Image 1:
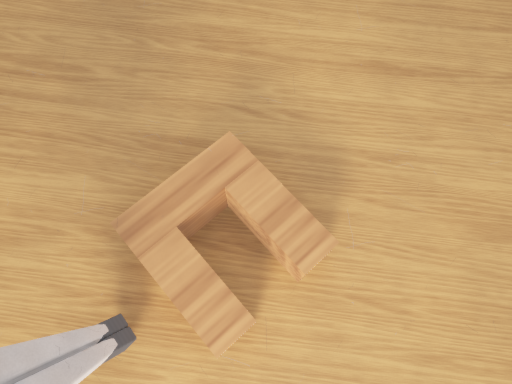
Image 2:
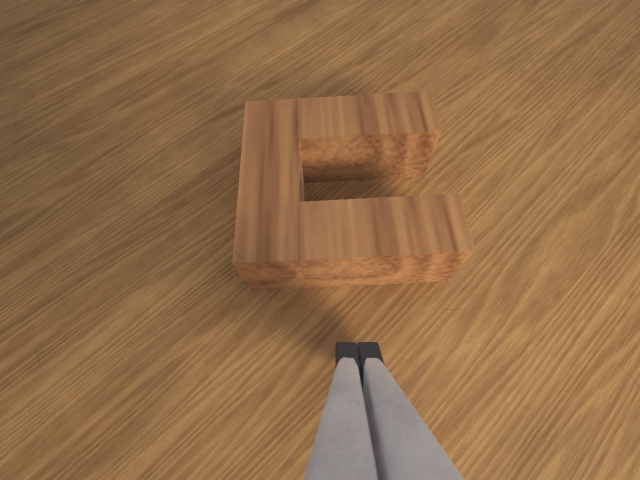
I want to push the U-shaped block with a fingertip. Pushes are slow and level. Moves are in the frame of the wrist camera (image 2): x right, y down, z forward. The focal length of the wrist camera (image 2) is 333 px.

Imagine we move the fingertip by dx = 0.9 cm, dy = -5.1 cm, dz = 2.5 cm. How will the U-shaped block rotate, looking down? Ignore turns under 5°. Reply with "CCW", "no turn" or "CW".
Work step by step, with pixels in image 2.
The push goes from [356, 357] to [370, 231].
In image 2, it goes mostly up.
The center of mass is at [332, 189]. Projected to the push's height, it's at [332, 198].
The push's line passes right of the center of mass.
Pushing up, right of the center of mass, turns it counterclockwise.
Answer: CCW
